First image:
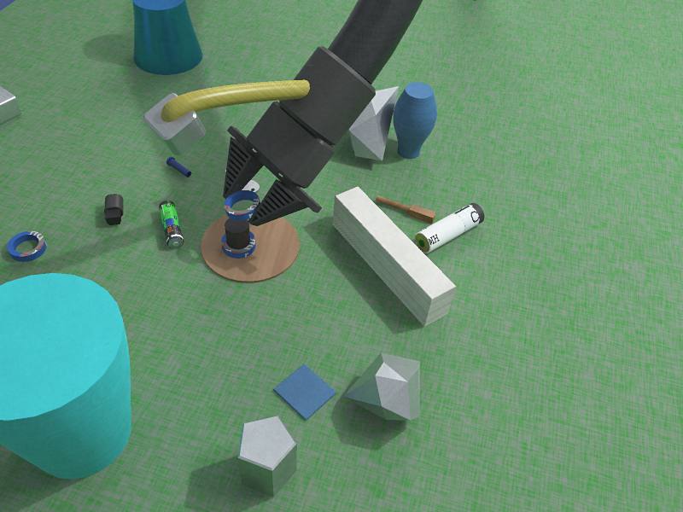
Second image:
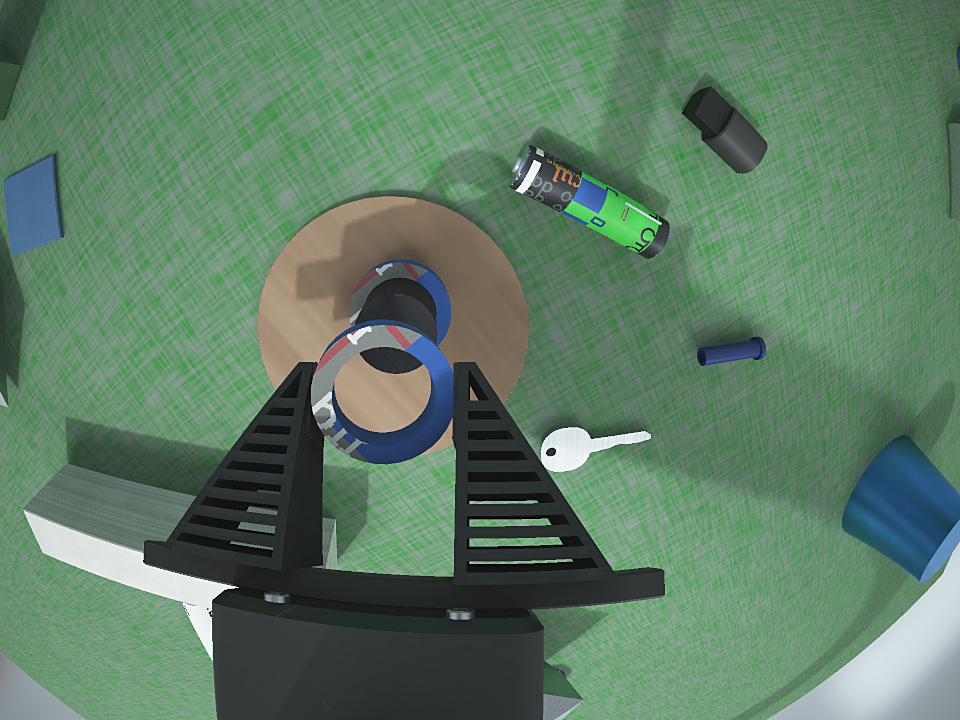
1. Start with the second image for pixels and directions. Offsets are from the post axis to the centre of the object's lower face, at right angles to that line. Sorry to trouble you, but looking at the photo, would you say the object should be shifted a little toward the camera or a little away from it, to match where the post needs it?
toward
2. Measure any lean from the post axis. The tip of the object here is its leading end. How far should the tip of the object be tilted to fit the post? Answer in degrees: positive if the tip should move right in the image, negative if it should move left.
+5°
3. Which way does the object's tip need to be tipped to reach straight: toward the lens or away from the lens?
Toward the lens, by 8°.
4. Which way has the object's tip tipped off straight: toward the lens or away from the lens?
Away from the lens, by 8°.
